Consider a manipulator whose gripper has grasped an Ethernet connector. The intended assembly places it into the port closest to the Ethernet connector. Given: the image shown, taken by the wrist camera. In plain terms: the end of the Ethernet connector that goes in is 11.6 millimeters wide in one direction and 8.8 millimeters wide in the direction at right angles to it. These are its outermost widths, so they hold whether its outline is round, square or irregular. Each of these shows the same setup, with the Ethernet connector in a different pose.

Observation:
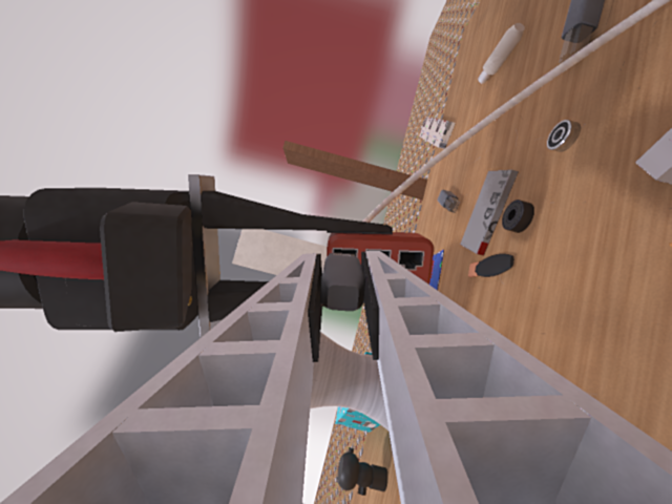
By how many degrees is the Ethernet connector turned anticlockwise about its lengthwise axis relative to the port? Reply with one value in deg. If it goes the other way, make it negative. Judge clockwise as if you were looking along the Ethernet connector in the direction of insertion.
-2
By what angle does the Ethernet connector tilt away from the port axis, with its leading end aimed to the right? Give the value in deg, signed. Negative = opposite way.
0
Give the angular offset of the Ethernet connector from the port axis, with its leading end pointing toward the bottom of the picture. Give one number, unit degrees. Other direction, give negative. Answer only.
0
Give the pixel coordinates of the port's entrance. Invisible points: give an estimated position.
(344, 255)
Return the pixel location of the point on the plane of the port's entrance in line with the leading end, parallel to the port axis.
(340, 249)
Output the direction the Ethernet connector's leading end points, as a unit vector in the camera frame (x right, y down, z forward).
[0.01, -0.22, 0.97]

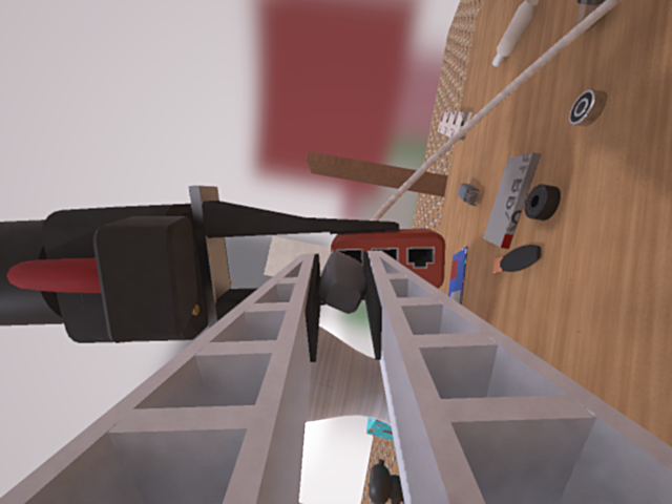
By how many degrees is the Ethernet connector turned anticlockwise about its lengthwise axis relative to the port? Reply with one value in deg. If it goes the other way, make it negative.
-27
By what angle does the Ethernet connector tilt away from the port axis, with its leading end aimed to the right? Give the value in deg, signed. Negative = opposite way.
-5
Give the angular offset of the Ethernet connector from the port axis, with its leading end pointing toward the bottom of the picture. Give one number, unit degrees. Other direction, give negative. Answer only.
-1
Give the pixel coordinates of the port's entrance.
(349, 257)
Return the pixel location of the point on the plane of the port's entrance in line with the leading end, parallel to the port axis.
(343, 253)
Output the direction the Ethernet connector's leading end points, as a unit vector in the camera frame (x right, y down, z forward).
[0.01, -0.22, 0.97]

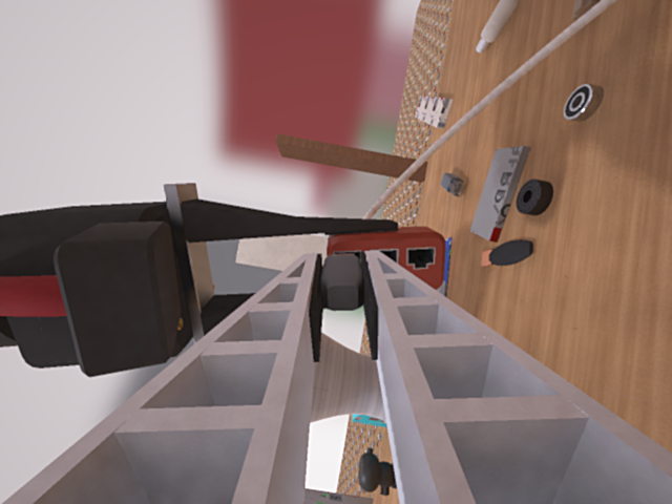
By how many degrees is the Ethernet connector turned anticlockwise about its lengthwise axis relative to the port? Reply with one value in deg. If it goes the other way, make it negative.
-1
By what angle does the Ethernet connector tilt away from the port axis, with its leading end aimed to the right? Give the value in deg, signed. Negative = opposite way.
0
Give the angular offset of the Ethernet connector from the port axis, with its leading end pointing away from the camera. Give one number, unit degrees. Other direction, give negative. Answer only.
2
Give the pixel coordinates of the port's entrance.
(347, 259)
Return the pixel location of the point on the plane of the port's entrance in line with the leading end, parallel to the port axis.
(341, 256)
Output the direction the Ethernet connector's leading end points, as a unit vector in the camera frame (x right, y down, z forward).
[0.01, -0.22, 0.97]

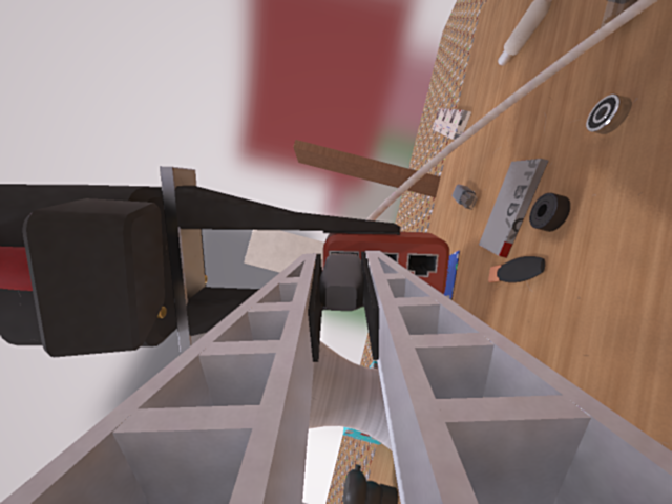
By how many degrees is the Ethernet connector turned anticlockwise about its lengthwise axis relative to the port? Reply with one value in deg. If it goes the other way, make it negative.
0
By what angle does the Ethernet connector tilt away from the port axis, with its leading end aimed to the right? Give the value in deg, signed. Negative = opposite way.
0
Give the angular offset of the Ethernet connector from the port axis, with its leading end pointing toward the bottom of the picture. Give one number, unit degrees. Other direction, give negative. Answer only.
0
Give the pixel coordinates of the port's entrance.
(344, 260)
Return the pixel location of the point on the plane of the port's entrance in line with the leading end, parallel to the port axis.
(344, 260)
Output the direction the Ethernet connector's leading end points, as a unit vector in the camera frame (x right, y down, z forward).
[0.05, -0.23, 0.97]

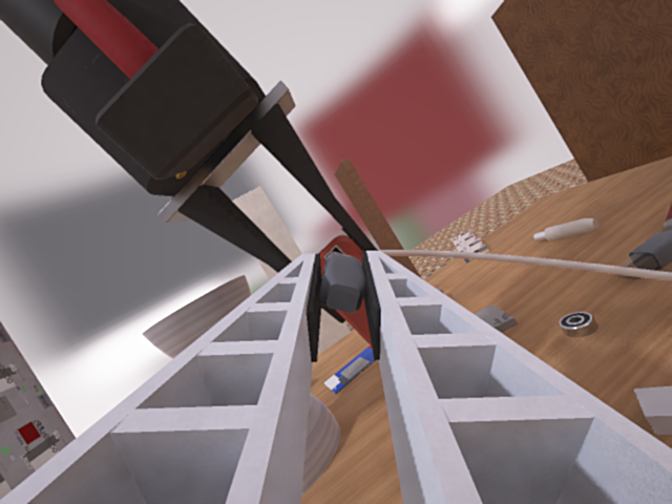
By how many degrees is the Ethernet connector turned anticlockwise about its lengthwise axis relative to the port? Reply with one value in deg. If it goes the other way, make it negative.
32
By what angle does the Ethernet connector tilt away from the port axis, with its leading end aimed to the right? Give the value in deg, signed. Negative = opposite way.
-3
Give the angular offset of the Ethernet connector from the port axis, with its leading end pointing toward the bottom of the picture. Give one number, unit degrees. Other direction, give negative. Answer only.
-8
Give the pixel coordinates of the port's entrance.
(339, 260)
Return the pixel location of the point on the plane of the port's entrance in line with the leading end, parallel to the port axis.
(342, 257)
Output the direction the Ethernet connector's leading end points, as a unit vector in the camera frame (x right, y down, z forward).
[0.01, -0.22, 0.97]

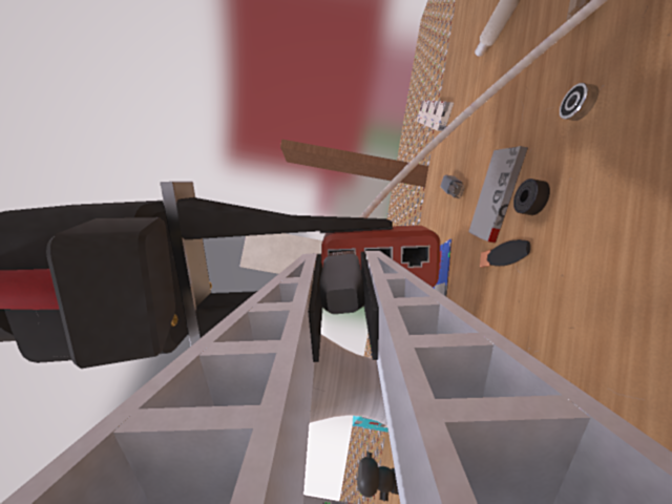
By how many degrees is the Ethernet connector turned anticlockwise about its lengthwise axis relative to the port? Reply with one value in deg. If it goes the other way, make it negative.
4
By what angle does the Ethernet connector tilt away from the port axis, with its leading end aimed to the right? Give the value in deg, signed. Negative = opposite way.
0
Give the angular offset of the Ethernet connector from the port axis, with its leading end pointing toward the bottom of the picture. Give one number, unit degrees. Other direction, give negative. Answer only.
-2
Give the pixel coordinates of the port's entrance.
(341, 257)
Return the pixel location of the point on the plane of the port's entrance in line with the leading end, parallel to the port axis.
(342, 254)
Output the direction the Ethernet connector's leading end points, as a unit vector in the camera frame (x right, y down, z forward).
[0.02, -0.27, 0.96]

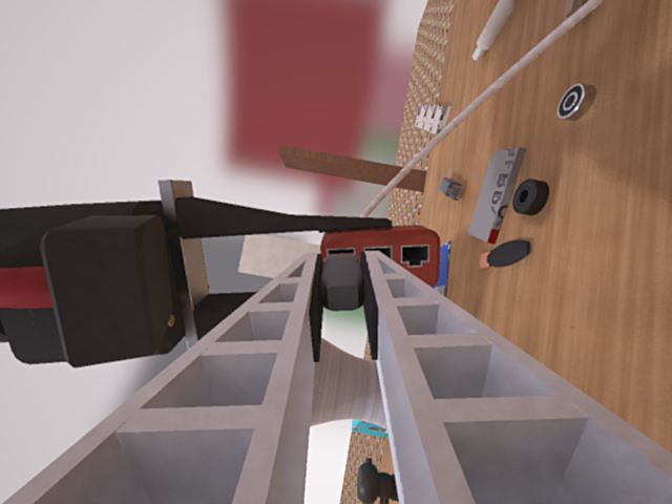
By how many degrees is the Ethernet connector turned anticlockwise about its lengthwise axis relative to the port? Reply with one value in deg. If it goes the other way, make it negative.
0
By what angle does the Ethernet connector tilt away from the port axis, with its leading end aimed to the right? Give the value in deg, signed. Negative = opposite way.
0
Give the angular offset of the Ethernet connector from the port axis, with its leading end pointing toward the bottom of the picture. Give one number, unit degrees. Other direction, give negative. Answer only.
0
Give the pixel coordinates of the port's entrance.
(341, 256)
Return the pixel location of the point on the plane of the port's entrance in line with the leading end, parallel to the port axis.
(341, 256)
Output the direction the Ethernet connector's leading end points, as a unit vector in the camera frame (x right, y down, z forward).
[0.01, -0.22, 0.97]

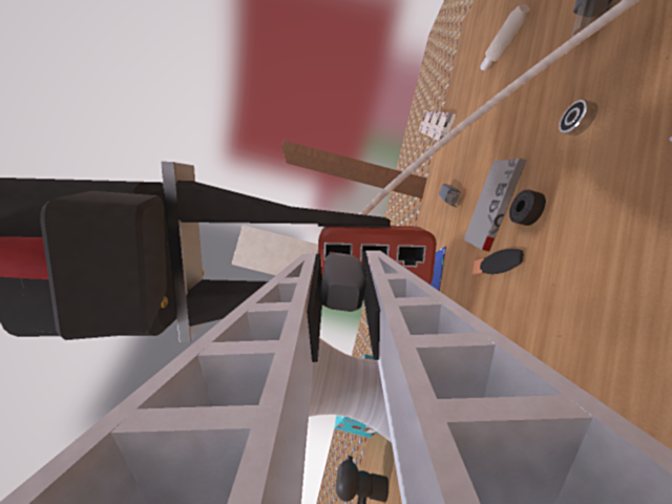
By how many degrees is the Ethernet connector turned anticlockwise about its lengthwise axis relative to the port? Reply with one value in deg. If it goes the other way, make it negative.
-6
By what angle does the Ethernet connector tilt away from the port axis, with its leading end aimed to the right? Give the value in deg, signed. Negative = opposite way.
0
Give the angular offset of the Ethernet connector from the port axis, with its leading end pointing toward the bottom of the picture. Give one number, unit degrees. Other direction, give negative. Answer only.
0
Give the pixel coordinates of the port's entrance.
(338, 251)
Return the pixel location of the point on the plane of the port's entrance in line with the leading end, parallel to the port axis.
(341, 256)
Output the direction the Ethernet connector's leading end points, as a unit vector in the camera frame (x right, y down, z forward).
[0.01, -0.22, 0.97]
